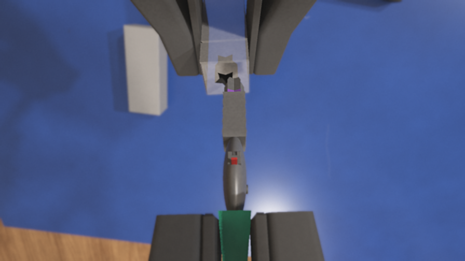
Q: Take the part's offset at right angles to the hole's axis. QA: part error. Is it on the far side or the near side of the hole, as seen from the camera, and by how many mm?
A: Near side, 2.5 mm
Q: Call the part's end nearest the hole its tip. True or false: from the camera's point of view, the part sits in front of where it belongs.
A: True
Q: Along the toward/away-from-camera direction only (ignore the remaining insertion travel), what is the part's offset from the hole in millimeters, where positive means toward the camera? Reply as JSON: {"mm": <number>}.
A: {"mm": 2.5}
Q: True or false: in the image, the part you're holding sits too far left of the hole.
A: False
